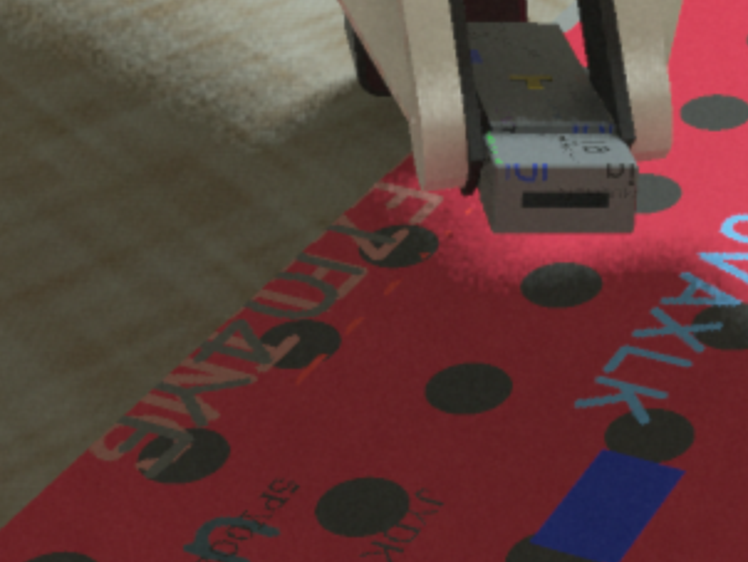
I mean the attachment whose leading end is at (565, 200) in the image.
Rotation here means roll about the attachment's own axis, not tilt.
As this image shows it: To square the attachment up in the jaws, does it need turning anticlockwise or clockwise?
Anticlockwise
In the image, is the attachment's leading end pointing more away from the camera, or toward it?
Toward
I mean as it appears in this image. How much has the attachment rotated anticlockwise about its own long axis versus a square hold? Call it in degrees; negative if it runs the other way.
-8
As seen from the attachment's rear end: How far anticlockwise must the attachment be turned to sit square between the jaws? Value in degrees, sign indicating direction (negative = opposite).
-8
